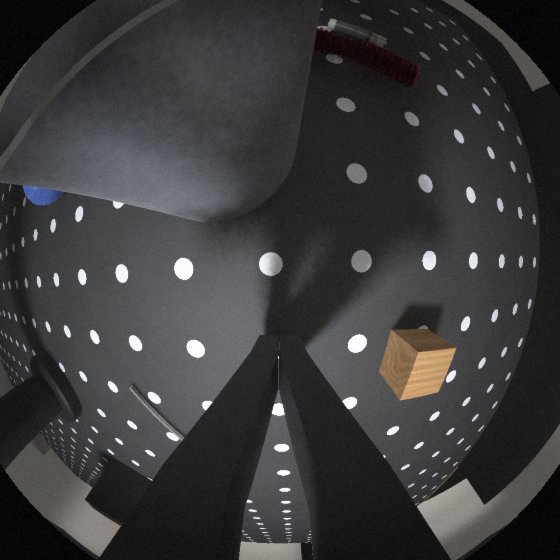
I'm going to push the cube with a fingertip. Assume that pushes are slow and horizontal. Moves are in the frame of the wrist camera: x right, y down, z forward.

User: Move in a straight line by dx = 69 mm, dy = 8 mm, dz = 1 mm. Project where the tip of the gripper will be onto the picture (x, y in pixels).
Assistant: (401, 357)

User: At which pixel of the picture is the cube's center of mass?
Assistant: (416, 361)

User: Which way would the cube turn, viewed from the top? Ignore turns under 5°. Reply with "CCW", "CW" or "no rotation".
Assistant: no rotation

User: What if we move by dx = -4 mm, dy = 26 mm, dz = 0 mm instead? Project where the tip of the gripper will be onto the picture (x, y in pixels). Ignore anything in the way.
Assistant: (272, 397)

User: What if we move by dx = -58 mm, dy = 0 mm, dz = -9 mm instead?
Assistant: (163, 351)

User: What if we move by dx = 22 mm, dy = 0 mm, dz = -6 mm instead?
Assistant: (325, 356)
